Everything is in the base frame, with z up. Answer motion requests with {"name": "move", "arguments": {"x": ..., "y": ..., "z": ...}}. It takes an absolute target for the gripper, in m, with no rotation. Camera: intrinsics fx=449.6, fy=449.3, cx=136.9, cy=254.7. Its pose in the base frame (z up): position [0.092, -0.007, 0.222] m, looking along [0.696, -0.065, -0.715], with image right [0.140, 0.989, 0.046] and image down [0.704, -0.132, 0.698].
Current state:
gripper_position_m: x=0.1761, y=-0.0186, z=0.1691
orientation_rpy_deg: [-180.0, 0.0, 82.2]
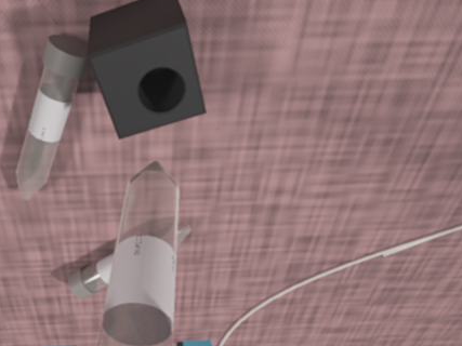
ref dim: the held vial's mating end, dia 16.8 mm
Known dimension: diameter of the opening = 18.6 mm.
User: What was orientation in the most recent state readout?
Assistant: [-180.0, 0.0, 82.2]
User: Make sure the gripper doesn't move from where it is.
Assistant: {"name": "move", "arguments": {"x": 0.1761, "y": -0.0186, "z": 0.1691}}
